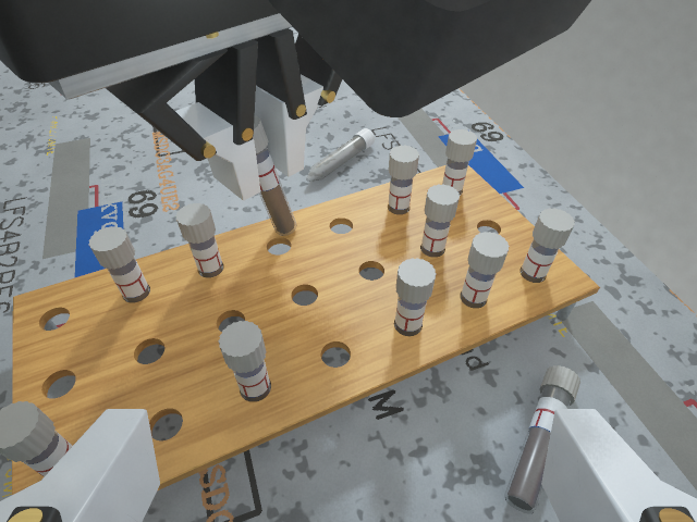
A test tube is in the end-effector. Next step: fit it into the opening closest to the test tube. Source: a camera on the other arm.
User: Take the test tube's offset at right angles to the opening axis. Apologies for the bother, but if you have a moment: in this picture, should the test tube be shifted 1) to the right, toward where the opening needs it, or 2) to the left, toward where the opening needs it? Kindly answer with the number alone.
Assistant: 2
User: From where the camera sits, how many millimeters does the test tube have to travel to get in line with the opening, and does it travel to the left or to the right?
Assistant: 5 mm, to the left
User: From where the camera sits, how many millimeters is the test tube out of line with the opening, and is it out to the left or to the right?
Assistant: 5 mm, to the right
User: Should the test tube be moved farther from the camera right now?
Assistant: No
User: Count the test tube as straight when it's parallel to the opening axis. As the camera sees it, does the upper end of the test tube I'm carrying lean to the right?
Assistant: No
